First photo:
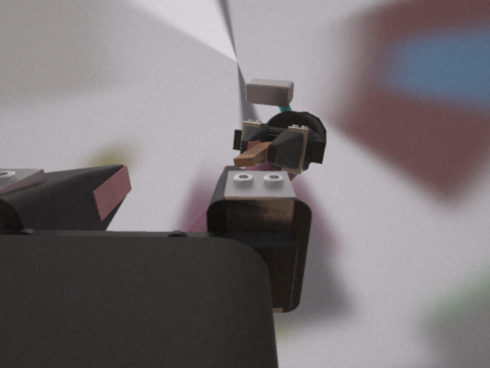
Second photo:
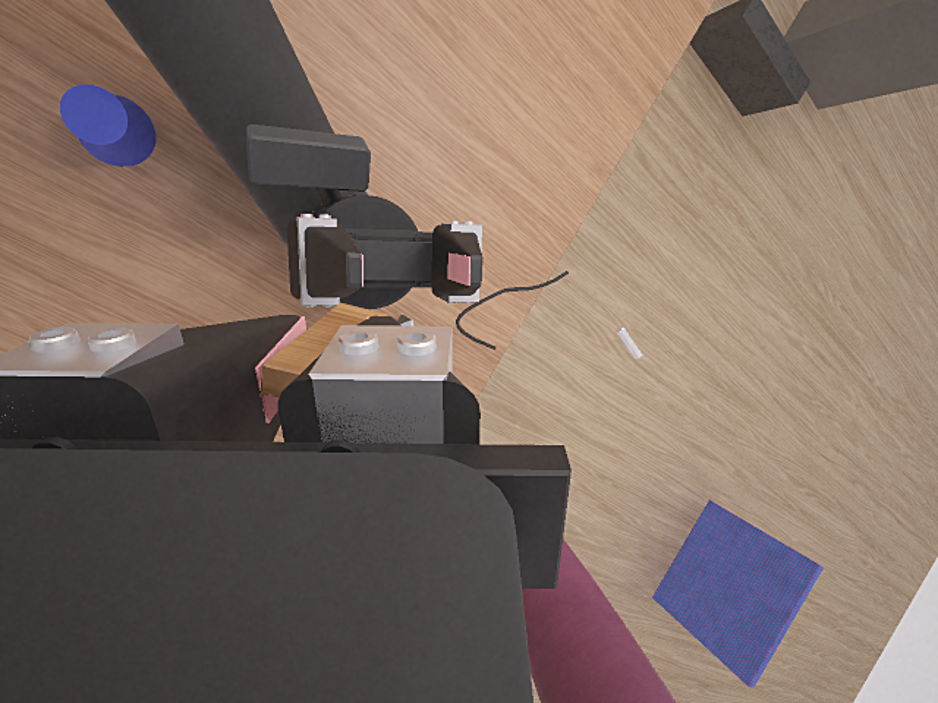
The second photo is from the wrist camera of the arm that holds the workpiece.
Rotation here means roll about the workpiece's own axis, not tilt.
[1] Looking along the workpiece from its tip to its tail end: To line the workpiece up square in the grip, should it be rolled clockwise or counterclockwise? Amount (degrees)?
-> Clockwise, 14°

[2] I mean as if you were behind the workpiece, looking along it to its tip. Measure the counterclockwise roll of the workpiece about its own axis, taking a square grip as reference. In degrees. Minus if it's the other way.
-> -14
